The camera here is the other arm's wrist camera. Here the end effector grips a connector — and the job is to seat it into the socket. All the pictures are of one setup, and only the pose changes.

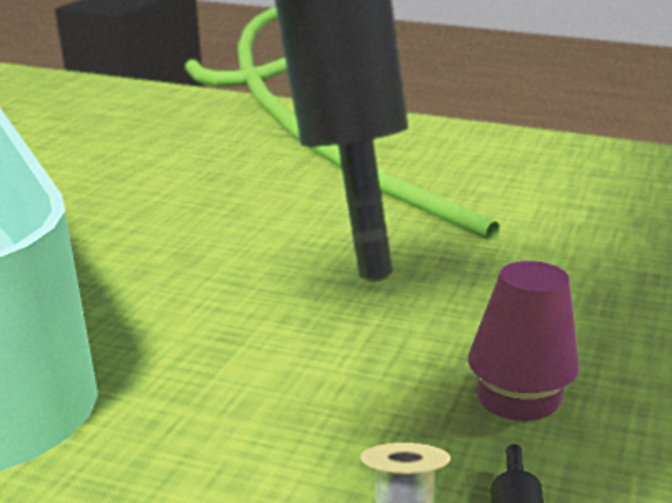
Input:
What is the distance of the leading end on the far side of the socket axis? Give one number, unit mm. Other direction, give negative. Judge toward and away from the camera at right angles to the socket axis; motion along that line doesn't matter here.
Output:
-0.9
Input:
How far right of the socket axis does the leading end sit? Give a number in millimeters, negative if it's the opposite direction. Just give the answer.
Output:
-3.2

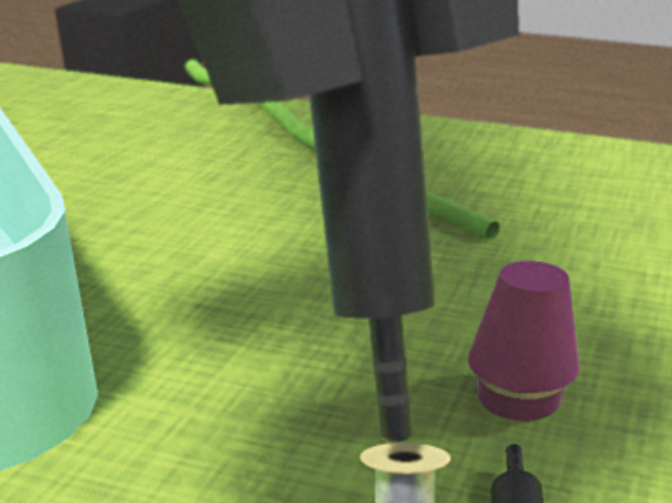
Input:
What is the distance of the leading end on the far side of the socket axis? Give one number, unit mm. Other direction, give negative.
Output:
-0.9
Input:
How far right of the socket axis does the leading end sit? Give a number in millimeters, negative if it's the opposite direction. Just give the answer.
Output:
-0.9

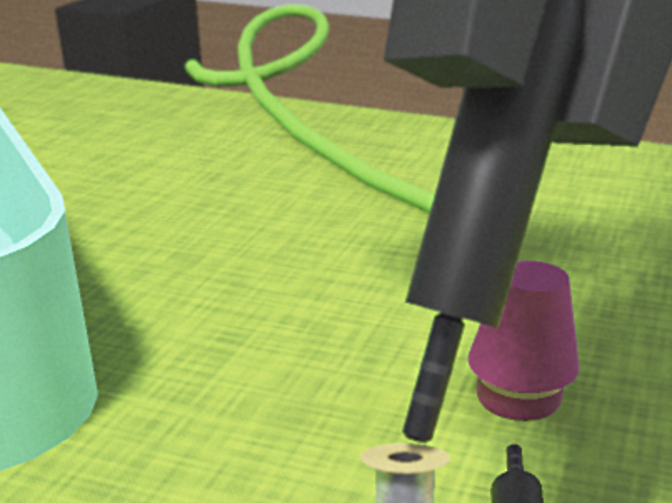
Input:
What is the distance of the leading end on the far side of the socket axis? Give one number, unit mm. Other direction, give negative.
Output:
1.8
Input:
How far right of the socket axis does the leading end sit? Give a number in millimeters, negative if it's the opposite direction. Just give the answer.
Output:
1.1
